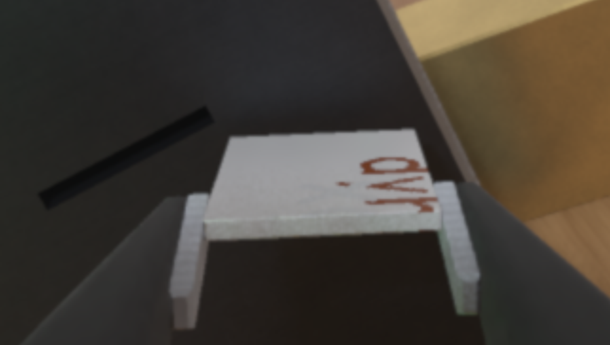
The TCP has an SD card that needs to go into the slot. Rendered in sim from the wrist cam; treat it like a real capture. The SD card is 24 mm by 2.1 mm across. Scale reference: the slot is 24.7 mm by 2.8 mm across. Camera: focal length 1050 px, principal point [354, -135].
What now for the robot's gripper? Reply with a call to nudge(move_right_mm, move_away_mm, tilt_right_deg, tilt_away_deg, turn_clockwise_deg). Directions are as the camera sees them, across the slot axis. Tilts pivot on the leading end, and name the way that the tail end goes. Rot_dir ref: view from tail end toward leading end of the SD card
nudge(-25.6, 0.5, 7, 8, -24)
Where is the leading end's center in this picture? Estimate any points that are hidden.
[322, 141]
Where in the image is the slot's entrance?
[127, 157]
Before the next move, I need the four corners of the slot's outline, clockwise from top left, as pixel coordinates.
[36, 193], [205, 104], [215, 122], [47, 211]
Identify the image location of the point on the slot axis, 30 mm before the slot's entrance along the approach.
[114, 269]
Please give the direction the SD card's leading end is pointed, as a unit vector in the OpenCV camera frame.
[-0.03, 0.00, 1.00]
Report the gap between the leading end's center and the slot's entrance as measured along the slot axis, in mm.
6 mm
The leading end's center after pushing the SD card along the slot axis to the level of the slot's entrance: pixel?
[316, 123]
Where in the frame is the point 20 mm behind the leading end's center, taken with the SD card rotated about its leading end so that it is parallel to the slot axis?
[347, 208]
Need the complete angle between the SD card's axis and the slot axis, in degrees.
10.5°
